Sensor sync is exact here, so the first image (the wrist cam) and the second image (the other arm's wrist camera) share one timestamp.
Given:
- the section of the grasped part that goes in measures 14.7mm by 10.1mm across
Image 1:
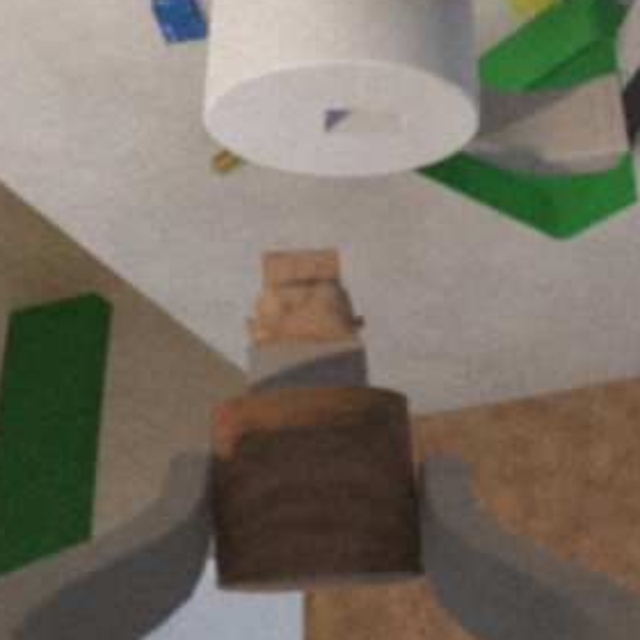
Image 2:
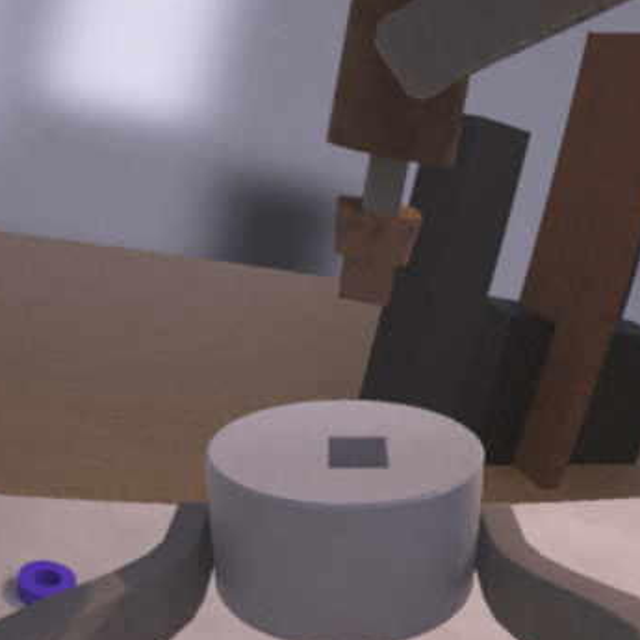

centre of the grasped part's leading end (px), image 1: x=300, y=260
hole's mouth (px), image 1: x=365, y=122
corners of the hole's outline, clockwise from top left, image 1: x=325, y=109, x=408, y=111, x=403, y=135, x=324, y=133
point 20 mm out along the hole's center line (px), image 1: x=365, y=213
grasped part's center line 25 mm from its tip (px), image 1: x=307, y=382
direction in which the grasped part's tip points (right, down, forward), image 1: [-0.06, -0.88, 0.47]
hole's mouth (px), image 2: x=357, y=452
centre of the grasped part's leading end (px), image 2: x=362, y=293
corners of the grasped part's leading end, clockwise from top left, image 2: x=340, y=281, x=383, y=288, x=386, y=306, x=339, y=298
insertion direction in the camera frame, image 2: [0.00, 0.97, 0.23]
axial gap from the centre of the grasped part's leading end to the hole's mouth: 30.3 mm
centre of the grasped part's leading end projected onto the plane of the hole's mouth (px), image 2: x=361, y=429
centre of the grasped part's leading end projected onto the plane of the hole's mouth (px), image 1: x=303, y=119

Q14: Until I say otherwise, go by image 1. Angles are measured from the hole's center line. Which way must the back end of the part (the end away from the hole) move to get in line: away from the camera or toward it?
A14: Away from the camera

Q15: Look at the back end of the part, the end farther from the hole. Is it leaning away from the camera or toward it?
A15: Toward it

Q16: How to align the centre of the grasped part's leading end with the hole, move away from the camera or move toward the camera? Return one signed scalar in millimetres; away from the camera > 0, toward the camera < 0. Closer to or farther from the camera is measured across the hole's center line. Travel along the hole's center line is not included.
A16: 1.2

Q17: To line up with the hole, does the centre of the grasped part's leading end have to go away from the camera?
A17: yes

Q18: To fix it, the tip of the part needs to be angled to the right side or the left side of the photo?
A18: It needs to be angled to the right side.

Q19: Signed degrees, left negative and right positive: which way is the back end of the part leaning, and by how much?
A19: +5°

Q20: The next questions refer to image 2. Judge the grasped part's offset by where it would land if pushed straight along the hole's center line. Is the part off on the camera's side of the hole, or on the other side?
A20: the other side

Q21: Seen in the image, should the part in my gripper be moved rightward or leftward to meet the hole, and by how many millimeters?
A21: Leftward, 0.7 mm

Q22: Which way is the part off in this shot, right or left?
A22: It's off to the right.
